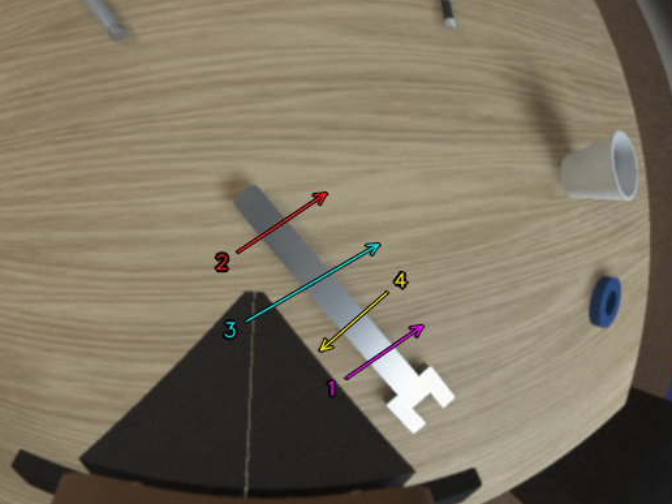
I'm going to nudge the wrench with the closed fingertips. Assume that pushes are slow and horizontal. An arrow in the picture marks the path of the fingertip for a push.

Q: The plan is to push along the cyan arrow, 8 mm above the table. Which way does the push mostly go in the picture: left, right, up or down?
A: right

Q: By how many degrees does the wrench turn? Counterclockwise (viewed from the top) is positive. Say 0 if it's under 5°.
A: -28
